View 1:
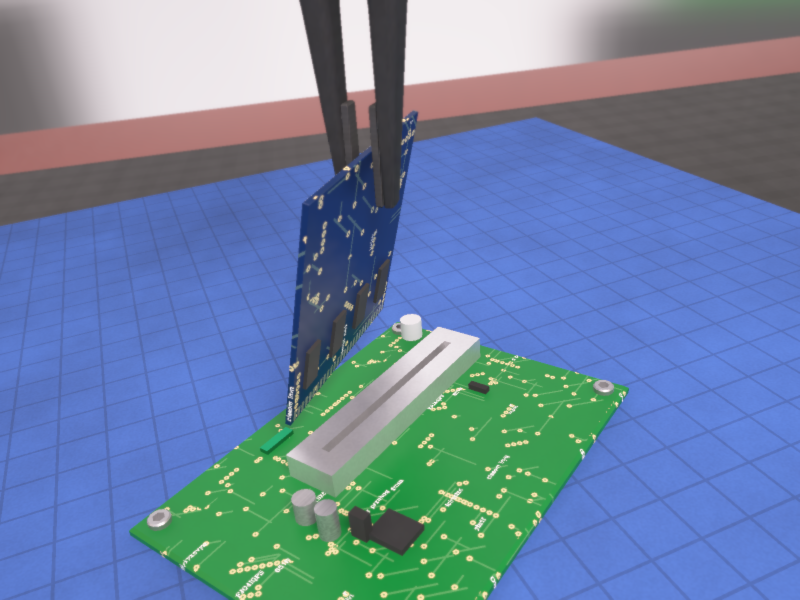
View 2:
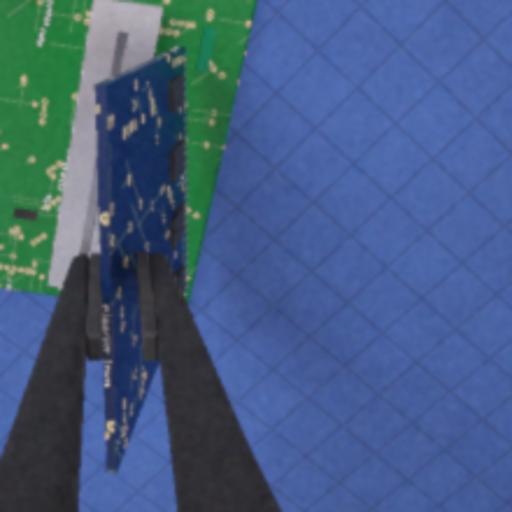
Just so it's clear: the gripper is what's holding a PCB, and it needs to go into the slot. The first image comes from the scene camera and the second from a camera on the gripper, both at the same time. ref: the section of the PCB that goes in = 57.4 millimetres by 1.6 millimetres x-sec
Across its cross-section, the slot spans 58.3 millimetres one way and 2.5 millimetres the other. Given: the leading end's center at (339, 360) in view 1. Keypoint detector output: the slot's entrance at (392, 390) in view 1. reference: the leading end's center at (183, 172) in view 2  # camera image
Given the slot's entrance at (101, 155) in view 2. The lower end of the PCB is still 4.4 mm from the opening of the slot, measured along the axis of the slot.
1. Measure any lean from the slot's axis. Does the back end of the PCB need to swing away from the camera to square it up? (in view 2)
Yes
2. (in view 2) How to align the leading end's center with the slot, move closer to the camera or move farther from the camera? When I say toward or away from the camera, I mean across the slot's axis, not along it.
closer
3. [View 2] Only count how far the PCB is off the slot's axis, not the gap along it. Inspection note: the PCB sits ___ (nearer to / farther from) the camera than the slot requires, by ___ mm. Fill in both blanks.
Farther from, 8 mm
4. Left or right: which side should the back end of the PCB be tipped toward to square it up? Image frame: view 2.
Right
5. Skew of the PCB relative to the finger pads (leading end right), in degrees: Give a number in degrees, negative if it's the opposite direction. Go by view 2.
15
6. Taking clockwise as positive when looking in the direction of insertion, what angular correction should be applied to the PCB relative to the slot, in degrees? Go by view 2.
12°
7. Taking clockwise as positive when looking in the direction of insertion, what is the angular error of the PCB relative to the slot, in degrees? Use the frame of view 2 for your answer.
-12°
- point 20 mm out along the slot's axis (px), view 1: (385, 329)
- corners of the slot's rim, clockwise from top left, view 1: (321, 448), (444, 340), (451, 342), (328, 452)
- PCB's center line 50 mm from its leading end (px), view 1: (358, 217)
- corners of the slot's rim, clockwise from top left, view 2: (117, 31), (129, 32), (87, 267), (77, 266)
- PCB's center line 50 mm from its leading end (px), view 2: (135, 246)
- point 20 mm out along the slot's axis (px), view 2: (104, 183)
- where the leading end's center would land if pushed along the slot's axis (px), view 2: (180, 166)
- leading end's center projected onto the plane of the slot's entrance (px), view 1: (340, 373)
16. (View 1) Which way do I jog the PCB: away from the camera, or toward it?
toward
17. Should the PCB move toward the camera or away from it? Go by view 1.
toward
